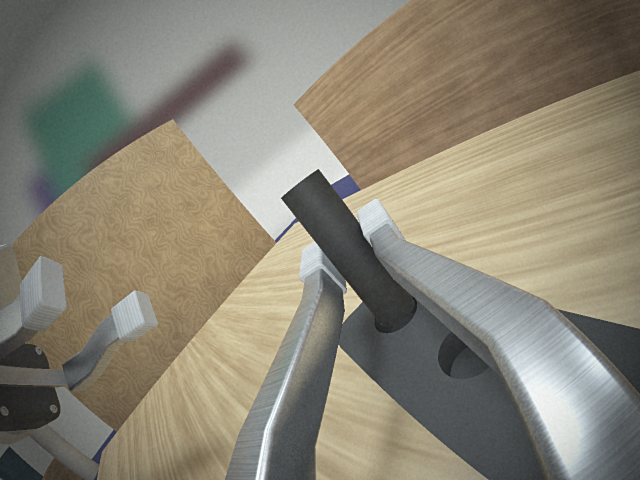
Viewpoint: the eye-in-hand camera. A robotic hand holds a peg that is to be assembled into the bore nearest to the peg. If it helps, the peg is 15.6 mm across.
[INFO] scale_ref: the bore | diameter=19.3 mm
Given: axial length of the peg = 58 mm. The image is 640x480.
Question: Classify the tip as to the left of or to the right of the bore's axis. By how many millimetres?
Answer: 0.8 mm right

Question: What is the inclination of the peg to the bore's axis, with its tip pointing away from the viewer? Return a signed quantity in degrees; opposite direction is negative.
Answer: -5.9

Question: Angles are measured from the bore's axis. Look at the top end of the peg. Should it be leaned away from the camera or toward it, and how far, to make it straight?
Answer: Toward the camera, 5.9 degrees

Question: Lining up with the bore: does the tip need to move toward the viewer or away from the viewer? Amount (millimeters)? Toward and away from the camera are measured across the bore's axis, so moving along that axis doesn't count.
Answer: 2.1 mm away

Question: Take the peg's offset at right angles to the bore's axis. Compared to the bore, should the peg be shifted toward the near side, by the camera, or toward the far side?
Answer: Toward the far side, 2.1 mm.

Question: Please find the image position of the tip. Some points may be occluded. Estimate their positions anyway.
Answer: [396, 310]

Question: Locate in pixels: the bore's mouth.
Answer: [395, 312]

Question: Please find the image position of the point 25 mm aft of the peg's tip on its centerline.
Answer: [359, 261]

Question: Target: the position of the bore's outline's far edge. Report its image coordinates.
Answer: [386, 301]

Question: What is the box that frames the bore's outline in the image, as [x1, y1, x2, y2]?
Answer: [374, 294, 417, 333]

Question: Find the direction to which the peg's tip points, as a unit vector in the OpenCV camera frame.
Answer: [0.61, 0.77, 0.17]

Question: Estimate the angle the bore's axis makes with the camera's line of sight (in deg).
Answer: 50.8

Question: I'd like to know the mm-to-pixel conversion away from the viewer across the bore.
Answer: 1.6

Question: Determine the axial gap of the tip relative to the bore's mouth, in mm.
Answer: 2.1

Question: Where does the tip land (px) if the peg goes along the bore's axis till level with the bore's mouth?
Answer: [398, 314]

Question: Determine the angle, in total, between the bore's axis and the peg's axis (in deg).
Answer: 6.1
